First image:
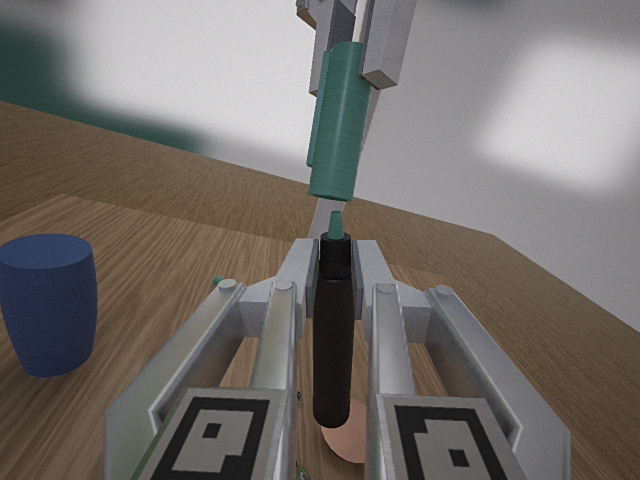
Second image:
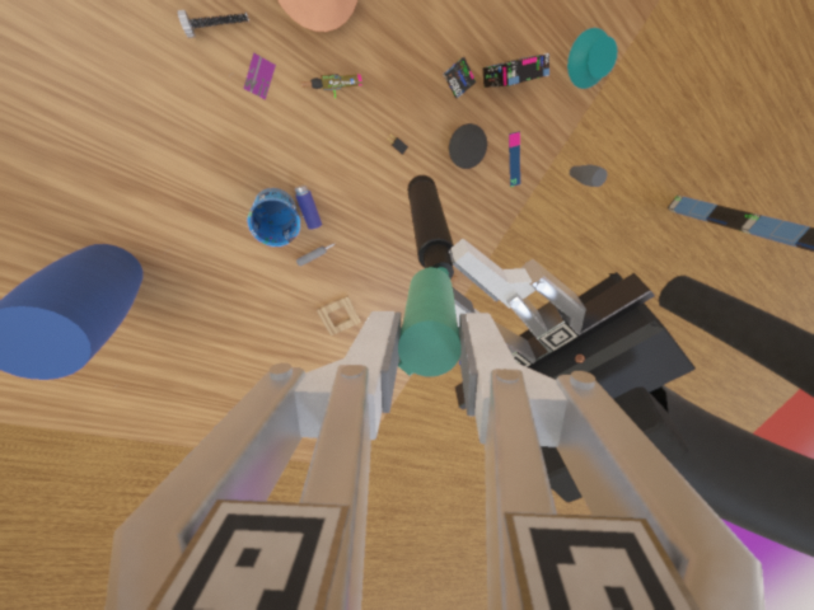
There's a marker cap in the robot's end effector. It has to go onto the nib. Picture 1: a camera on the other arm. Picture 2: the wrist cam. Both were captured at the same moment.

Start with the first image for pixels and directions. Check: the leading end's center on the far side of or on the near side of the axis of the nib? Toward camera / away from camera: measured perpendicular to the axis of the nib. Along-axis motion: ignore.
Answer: far side
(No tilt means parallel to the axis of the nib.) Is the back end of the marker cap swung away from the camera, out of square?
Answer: Yes
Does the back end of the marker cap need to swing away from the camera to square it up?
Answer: No
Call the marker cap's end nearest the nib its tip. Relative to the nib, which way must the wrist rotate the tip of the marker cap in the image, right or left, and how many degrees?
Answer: Right, 8 degrees
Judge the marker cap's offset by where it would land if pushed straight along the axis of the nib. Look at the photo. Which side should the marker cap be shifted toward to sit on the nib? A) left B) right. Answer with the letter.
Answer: B
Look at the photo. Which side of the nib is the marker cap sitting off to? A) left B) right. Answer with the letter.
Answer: A
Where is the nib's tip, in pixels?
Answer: [336, 212]
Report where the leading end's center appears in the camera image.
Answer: [329, 198]
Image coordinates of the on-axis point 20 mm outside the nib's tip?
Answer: [337, 158]
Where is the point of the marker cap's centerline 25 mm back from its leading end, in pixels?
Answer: [340, 135]
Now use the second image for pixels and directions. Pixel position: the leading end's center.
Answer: [430, 288]
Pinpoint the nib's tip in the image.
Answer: [443, 286]
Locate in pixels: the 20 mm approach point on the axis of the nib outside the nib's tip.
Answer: [450, 316]
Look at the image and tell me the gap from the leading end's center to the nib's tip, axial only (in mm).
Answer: 4
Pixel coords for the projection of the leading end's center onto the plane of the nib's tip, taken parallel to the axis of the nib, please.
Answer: [429, 282]
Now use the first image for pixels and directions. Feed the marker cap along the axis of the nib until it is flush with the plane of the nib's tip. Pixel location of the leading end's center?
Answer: [329, 207]
